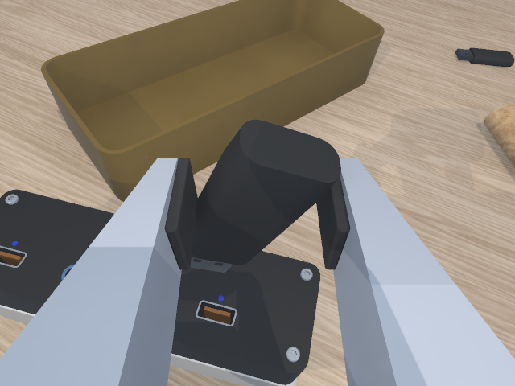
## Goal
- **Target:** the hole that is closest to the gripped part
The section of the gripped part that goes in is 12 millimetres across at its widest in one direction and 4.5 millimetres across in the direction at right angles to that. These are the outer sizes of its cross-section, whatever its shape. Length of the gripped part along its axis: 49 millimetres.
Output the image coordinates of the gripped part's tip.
(202, 261)

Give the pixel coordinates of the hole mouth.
(216, 313)

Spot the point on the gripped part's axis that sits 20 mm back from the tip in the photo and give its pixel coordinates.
(228, 230)

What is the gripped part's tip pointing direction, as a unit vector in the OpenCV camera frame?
[-0.39, 0.47, 0.79]

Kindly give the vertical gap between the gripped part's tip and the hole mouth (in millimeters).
43.9 mm

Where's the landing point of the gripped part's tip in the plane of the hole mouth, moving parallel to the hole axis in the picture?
(209, 315)

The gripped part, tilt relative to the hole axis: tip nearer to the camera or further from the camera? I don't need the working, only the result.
further

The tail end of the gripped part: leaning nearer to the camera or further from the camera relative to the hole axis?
nearer

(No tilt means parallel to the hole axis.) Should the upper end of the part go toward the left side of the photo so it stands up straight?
Yes

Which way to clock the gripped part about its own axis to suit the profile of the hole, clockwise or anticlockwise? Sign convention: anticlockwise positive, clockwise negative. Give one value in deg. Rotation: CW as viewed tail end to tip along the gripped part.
-14

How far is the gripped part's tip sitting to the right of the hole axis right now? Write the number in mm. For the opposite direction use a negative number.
-2.5

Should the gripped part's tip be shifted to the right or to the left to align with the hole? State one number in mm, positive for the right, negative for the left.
+2.5
